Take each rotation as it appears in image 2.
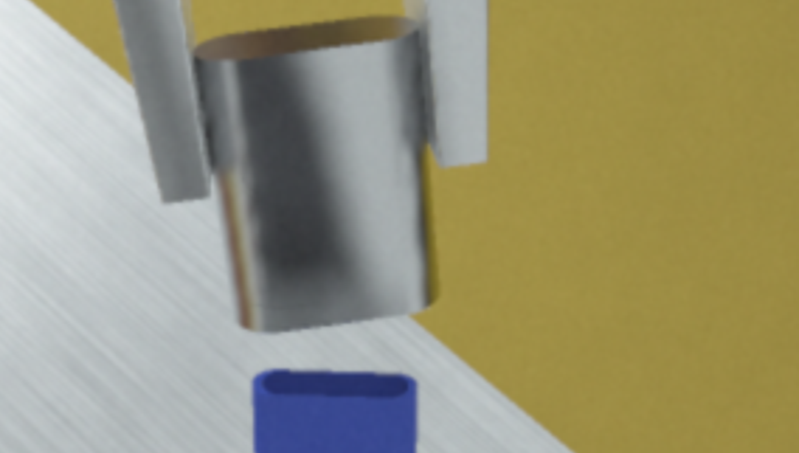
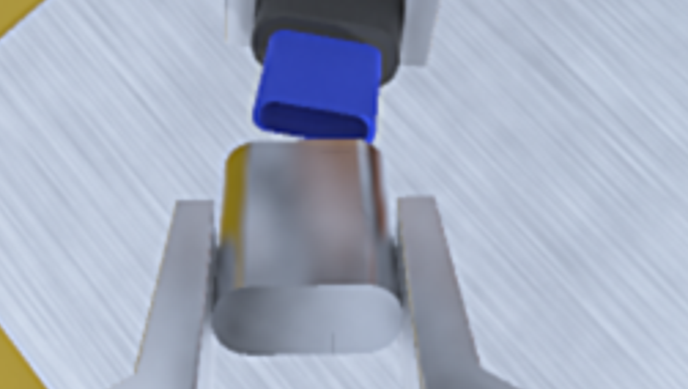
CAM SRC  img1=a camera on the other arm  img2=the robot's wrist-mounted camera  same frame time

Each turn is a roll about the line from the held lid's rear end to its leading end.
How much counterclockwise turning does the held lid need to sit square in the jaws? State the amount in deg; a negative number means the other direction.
0
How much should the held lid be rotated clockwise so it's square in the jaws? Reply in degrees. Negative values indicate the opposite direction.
0
